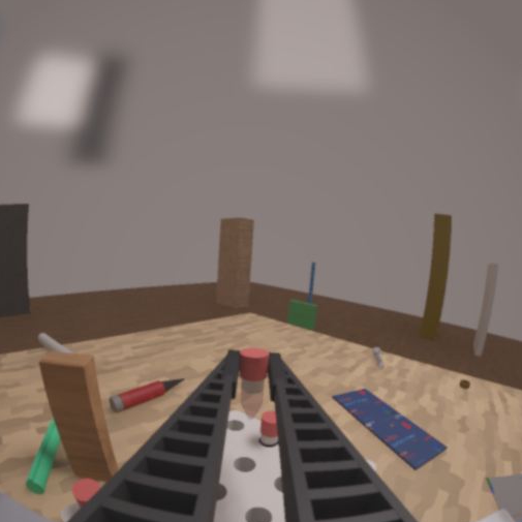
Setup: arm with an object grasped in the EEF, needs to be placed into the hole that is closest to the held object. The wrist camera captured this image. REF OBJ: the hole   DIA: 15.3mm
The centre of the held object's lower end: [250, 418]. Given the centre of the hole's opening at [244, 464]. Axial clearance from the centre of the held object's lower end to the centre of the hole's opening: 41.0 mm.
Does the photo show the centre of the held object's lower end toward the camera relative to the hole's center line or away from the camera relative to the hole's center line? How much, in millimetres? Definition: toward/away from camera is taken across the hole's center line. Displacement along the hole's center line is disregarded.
0 mm

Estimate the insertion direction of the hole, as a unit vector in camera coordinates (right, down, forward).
[-0.06, 0.98, 0.20]

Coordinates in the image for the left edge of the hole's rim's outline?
[233, 463]

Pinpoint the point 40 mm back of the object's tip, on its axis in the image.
[254, 356]

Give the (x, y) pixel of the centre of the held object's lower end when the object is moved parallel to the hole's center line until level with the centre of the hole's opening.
[245, 464]

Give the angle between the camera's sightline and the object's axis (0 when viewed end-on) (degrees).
56 deg

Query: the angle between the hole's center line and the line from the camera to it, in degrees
43 deg

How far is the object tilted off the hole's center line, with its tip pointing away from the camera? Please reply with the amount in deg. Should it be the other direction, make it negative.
-3

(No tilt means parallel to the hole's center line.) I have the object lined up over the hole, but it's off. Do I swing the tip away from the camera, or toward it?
Away from the camera.

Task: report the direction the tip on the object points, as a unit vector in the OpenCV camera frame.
[-0.04, 0.99, 0.16]

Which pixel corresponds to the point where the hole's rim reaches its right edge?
[256, 465]

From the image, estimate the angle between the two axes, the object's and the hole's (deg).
3 deg
